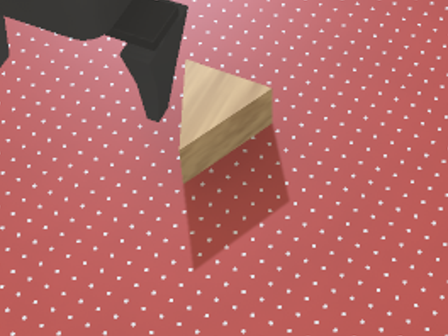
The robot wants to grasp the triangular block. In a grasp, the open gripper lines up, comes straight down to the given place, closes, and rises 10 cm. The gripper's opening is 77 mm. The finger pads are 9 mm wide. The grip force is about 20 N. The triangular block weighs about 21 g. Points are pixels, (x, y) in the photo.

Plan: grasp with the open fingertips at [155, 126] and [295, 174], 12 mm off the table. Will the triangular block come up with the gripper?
Yes.
